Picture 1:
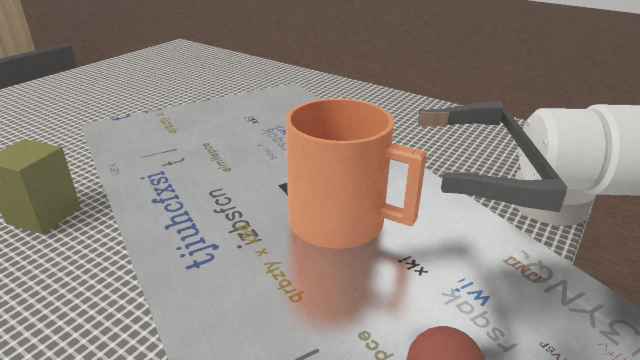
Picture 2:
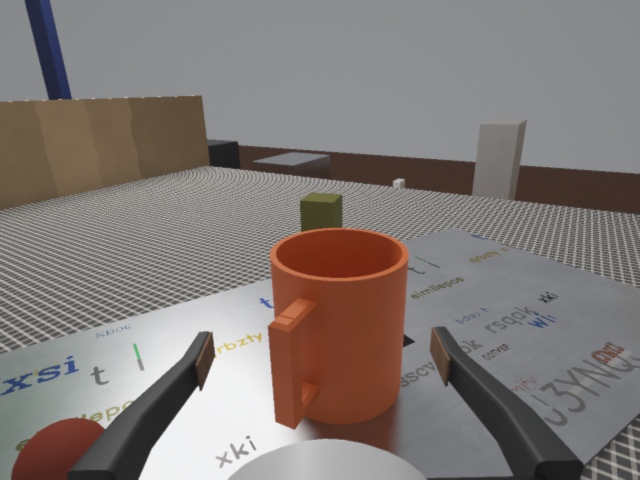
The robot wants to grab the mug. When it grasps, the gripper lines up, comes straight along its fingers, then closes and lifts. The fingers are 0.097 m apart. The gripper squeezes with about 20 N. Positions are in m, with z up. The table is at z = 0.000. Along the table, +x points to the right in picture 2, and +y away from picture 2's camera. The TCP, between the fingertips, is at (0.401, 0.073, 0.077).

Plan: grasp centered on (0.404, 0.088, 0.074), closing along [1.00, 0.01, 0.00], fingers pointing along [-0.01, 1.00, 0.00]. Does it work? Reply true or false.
true
